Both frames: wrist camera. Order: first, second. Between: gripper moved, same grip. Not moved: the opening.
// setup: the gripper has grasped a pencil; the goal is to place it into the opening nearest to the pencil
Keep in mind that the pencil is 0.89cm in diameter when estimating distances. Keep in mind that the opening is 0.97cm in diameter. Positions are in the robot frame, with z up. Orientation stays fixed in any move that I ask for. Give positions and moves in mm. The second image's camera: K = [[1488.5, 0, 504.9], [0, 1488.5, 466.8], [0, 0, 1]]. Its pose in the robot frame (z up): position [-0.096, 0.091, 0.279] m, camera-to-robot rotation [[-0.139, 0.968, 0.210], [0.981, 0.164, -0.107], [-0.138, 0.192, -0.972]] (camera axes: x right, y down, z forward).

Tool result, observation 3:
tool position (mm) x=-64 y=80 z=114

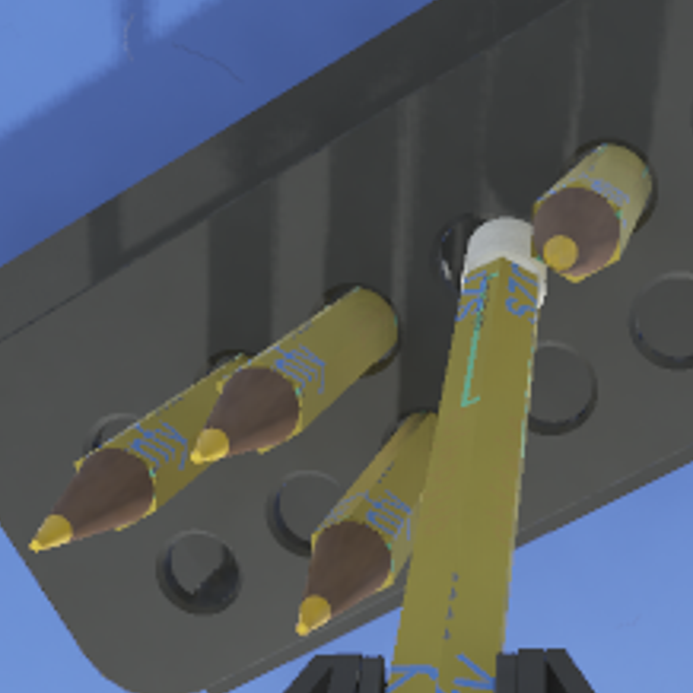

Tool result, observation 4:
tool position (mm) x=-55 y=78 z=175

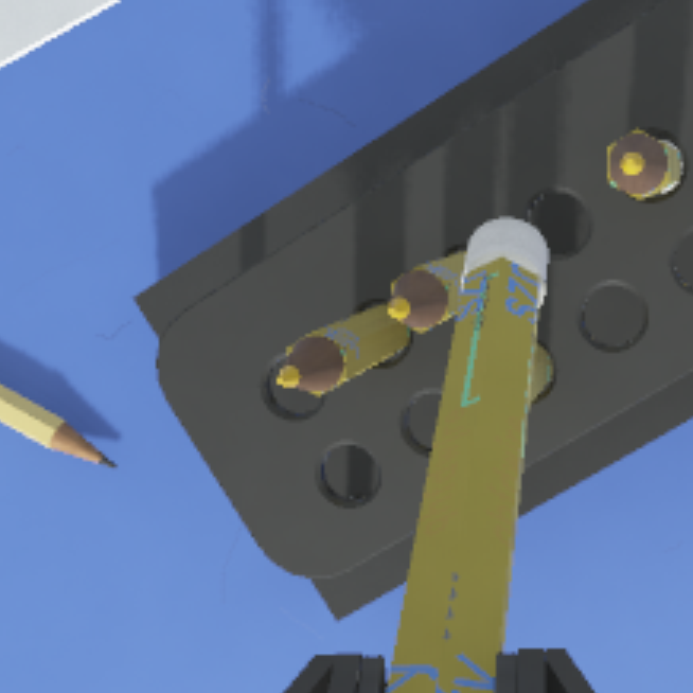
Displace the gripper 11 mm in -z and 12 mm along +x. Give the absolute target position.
x=-43 y=78 z=164
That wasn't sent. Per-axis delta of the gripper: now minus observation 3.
x=9 y=-2 z=61
